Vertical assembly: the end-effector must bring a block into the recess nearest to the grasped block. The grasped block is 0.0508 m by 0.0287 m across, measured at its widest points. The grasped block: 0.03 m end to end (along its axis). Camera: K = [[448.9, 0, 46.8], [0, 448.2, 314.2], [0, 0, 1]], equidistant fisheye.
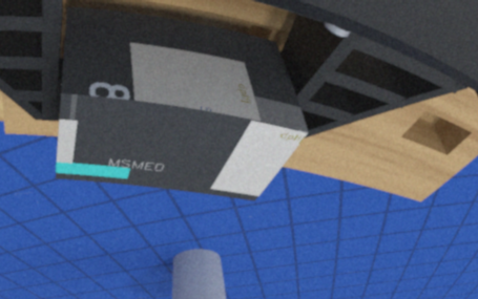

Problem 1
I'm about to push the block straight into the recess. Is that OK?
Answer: Yes. It's lined up and straight, so guide it straight in.
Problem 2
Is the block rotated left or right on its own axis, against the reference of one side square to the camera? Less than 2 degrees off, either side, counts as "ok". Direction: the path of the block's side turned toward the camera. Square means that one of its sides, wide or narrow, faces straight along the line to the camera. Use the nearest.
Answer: right
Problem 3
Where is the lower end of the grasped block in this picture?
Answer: (164, 62)
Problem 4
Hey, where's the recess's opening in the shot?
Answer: (163, 56)
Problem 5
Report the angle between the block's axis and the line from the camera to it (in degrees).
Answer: 41 degrees
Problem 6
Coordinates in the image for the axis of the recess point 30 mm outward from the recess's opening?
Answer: (174, 142)
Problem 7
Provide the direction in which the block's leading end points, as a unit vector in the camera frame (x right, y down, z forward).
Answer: [0.06, -0.95, 0.29]
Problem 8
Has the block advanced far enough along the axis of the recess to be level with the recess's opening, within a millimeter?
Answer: no
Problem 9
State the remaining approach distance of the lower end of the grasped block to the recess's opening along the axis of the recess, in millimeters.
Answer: 2.9 mm
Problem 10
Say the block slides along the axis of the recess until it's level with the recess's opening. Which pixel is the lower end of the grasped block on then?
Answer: (163, 55)
